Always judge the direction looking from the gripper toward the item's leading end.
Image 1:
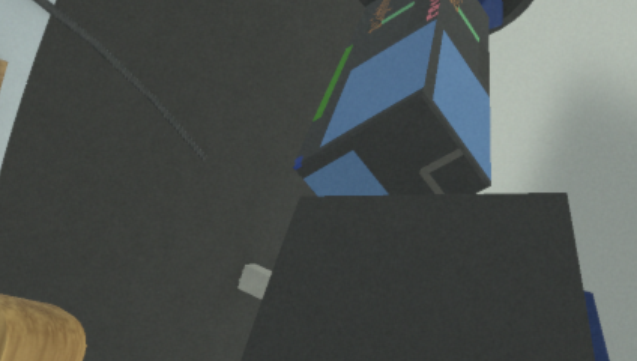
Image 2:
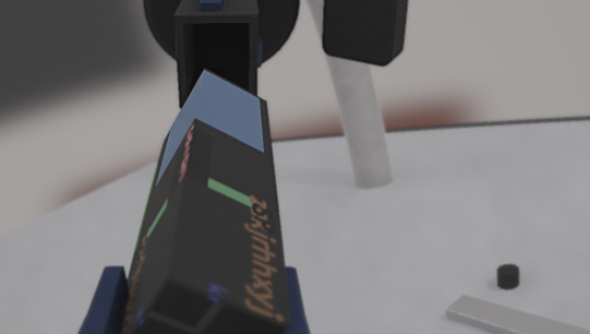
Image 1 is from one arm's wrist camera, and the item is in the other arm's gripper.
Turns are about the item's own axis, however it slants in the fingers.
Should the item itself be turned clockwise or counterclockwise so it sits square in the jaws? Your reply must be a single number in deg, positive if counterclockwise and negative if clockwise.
30

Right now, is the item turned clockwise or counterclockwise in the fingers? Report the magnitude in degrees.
Clockwise, 30 degrees
